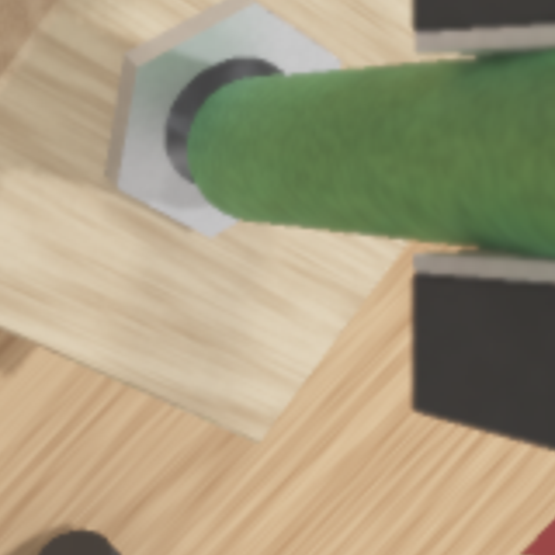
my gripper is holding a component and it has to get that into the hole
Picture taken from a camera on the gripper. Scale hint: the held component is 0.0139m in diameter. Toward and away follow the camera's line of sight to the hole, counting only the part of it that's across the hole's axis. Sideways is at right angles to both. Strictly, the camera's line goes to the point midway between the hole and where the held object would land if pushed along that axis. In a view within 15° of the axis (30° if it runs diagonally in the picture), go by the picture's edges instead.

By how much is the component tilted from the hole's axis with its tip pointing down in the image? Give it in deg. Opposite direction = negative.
12
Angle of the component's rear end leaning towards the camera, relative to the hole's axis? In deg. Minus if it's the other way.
25
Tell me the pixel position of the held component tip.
(258, 149)
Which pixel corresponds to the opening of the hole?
(231, 123)
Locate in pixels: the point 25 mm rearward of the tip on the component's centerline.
(350, 150)
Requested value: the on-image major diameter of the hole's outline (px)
146
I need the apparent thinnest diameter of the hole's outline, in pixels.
115
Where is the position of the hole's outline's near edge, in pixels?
(189, 81)
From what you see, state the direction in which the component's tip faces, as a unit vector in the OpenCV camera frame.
[-0.45, 0.02, 0.89]
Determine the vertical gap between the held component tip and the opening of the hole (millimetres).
5.9
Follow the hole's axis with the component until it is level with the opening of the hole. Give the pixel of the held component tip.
(231, 123)
